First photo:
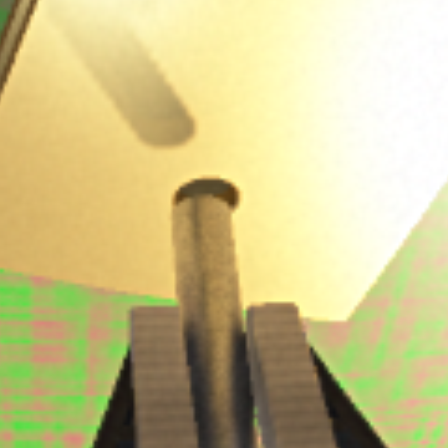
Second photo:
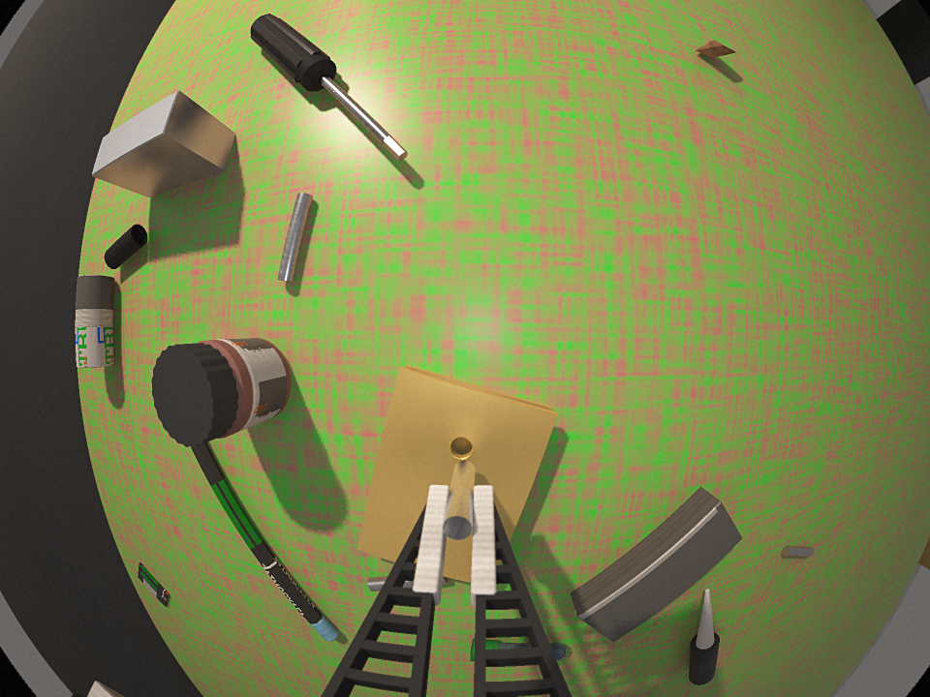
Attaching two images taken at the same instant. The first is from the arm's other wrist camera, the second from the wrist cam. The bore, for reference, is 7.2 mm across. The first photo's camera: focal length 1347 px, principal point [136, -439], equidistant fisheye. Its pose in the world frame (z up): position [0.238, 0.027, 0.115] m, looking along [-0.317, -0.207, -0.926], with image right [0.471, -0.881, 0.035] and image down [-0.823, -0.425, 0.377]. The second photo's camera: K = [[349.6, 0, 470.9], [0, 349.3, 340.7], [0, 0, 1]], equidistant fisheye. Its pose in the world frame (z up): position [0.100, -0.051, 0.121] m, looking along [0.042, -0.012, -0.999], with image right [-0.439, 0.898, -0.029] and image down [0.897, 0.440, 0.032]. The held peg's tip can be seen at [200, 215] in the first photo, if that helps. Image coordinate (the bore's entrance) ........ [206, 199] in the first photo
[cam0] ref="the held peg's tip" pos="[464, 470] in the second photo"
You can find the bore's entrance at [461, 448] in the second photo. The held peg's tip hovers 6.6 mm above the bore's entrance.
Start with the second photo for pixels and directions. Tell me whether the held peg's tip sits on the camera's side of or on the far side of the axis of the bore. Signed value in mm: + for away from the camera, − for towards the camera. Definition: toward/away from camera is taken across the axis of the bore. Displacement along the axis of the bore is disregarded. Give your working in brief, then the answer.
The second photo: tip at [464, 470], bore at [461, 448]
The first photo: tip at [200, 215], bore at [206, 199]
Let g be the gap along the axis, d the offset away from the second photo's camera, and s the offset to the right in the second photo
s ≈ 2.2 mm
In the second photo it looks 6.6 mm out along the axis: 0.34 g + 0.94 d - 0.03 s = 6.6
In the first photo it looks 1.7 mm out along the axis: 0.76 g - 0.62 d - 0.18 s = 1.7
Solving: g = 6.6 mm, d = 4.7 mm
Final answer: 4.7
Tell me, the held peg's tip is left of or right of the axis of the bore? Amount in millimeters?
Right, 2.2 mm
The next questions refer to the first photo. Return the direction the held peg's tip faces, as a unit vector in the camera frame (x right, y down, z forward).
[-0.04, -0.38, 0.93]
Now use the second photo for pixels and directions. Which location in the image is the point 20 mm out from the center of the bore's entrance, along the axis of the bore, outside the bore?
[456, 472]
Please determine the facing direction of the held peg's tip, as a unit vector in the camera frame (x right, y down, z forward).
[0.03, -0.03, 1.00]
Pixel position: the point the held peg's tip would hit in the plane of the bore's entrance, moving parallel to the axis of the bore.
[465, 462]
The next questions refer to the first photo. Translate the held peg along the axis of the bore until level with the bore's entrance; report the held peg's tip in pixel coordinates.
[196, 171]
